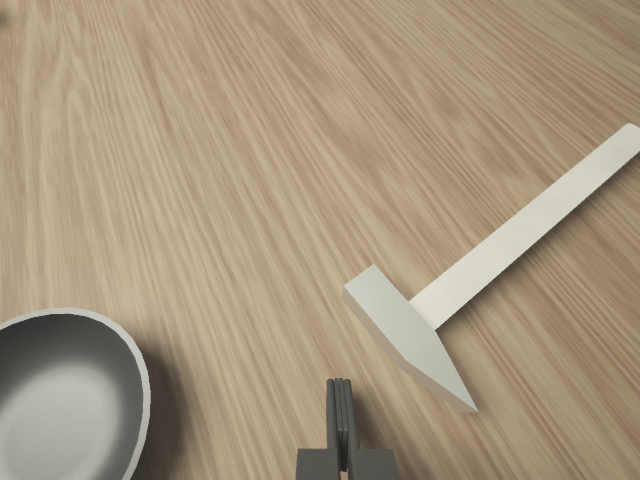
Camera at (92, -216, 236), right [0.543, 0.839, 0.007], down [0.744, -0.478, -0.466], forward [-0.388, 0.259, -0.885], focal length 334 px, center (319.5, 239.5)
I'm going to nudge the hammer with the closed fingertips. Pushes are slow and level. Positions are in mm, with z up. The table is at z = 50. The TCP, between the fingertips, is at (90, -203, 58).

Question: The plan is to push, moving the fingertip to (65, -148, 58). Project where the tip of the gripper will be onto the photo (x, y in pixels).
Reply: (394, 295)

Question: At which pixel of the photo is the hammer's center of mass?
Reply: (422, 308)

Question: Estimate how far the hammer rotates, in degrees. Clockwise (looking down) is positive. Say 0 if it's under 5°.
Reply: 15
